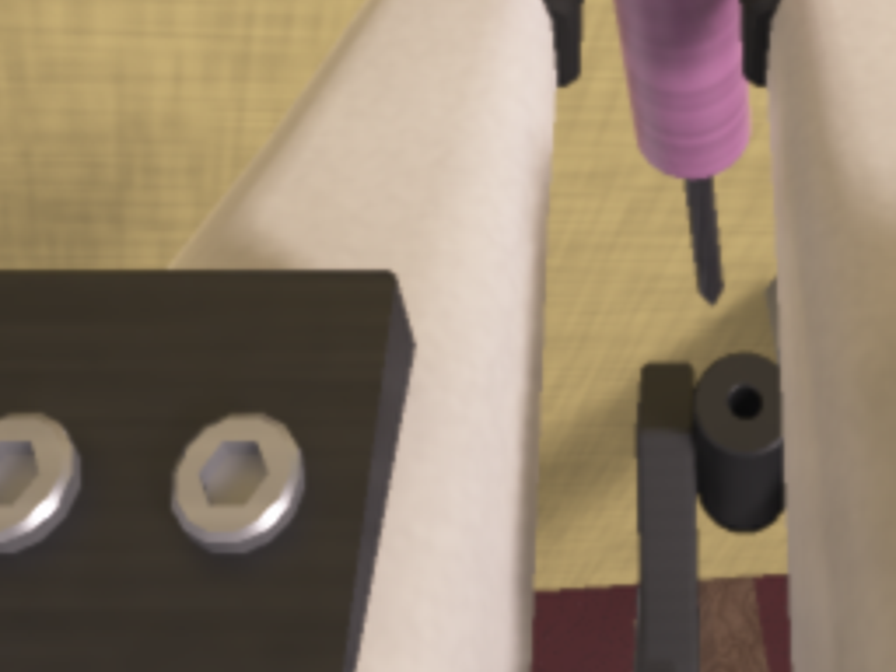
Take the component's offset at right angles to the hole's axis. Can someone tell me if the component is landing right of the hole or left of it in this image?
It's landing left of it.

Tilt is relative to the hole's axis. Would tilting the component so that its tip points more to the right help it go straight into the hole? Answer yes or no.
no

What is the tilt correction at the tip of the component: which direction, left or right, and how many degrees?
Left, 3°

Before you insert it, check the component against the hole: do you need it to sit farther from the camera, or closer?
Closer

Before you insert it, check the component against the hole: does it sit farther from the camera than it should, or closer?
Farther

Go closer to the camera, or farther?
Closer.
